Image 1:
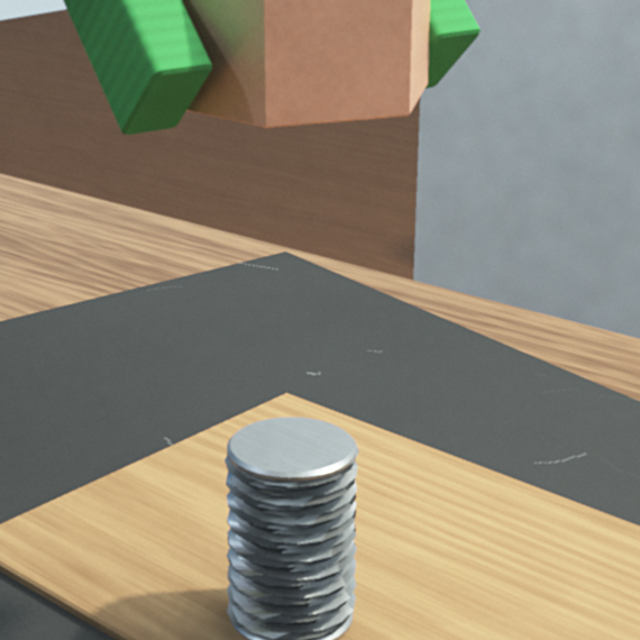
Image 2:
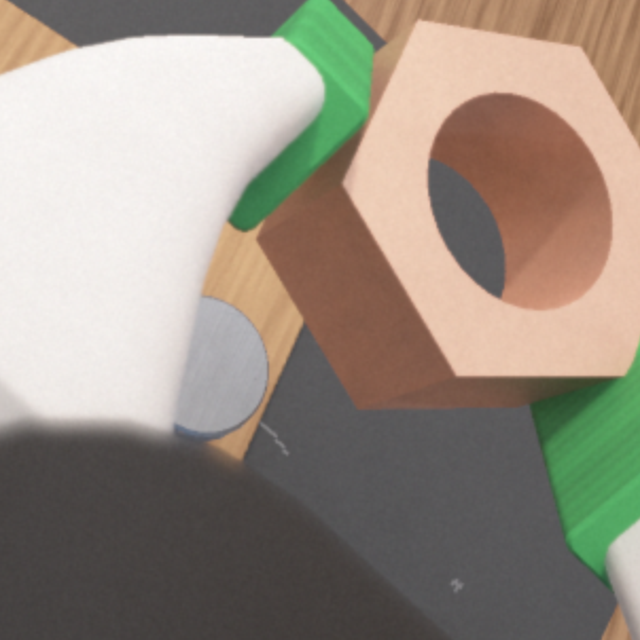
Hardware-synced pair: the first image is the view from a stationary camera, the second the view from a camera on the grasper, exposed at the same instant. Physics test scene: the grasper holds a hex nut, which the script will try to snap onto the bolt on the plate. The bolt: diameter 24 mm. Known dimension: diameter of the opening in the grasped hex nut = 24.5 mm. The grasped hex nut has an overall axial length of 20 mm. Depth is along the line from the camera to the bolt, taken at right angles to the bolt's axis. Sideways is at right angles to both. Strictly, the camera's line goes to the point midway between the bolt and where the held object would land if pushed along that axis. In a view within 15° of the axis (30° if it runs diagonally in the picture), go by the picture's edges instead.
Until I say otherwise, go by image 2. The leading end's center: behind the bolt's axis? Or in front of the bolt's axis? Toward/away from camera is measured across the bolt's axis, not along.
Behind
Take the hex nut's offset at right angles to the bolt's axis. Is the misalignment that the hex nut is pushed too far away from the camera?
Yes
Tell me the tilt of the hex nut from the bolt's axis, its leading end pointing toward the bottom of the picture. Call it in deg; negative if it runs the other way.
0
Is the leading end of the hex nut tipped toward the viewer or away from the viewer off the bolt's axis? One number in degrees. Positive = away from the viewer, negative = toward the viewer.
0
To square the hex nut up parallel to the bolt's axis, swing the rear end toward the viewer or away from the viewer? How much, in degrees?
0 deg
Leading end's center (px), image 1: (297, 95)
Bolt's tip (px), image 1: (291, 443)
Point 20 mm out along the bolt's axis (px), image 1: (291, 338)
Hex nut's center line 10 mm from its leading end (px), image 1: (297, 31)
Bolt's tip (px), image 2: (205, 363)
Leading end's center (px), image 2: (422, 249)
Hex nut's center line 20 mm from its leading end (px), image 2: (521, 200)
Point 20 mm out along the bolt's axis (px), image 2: (259, 336)
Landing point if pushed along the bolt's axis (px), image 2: (214, 356)
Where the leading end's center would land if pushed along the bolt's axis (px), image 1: (296, 448)
